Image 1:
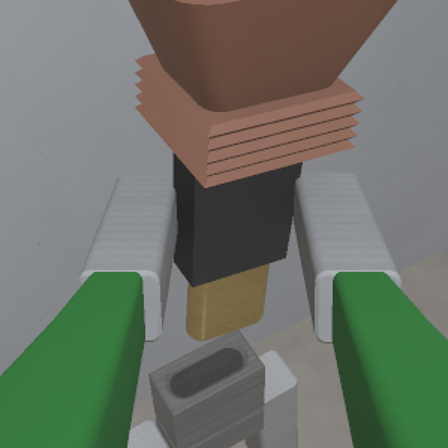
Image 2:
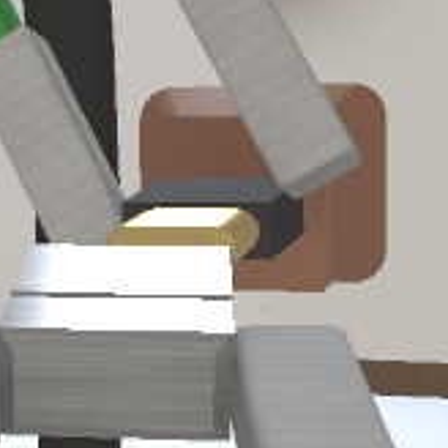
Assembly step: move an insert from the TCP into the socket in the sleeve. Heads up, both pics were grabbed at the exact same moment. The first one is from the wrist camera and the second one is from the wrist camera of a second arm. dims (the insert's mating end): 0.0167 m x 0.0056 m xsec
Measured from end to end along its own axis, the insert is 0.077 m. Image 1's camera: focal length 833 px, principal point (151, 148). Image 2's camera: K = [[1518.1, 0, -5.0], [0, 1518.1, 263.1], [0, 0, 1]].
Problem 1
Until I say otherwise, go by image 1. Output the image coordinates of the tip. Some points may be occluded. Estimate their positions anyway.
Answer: (224, 322)
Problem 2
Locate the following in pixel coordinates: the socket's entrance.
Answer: (206, 369)
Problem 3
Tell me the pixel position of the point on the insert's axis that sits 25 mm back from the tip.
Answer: (233, 224)
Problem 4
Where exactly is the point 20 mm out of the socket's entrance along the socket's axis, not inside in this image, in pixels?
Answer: (203, 316)
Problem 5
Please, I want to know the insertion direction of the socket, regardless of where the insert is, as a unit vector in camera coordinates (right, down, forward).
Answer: [0.08, 0.70, 0.71]
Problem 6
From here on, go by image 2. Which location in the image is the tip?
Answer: (170, 248)
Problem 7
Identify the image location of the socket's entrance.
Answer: (128, 291)
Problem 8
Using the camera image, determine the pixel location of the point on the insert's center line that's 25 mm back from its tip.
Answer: (206, 222)
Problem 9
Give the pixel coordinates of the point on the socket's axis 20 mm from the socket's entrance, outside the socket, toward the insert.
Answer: (136, 242)
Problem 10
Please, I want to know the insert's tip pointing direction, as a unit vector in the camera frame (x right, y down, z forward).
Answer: [-0.31, 0.15, -0.94]
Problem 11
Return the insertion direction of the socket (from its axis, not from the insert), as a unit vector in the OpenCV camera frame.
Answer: [-0.13, 0.29, -0.95]
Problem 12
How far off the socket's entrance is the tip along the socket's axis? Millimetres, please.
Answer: 15.3 mm
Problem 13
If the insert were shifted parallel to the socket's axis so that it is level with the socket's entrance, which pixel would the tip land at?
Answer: (167, 286)
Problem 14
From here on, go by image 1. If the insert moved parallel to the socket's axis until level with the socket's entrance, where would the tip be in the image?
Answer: (226, 362)
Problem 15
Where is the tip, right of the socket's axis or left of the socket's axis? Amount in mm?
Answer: 4.1 mm right
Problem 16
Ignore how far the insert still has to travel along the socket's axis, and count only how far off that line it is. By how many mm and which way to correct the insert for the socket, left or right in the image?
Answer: 4.1 mm left
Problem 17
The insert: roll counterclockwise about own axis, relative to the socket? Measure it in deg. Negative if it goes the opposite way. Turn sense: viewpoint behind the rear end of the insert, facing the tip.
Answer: -2
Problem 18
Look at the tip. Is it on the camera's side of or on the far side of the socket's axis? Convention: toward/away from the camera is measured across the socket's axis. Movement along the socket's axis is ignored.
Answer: Far side
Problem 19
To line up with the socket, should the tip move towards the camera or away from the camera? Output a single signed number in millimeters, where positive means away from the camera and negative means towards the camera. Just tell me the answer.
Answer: -1.4
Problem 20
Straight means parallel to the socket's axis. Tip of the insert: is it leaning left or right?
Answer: Left.
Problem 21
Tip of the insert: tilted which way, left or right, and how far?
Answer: 5° to the left
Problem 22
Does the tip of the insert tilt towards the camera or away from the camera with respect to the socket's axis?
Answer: Towards
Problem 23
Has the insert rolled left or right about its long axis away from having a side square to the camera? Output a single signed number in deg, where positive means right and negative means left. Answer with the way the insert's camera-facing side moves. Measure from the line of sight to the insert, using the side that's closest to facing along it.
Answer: 33
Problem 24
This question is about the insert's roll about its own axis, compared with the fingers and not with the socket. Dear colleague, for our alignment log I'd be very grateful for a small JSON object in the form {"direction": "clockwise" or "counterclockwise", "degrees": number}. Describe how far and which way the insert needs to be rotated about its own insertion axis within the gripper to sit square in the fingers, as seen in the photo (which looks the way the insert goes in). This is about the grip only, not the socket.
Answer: {"direction": "clockwise", "degrees": 29}
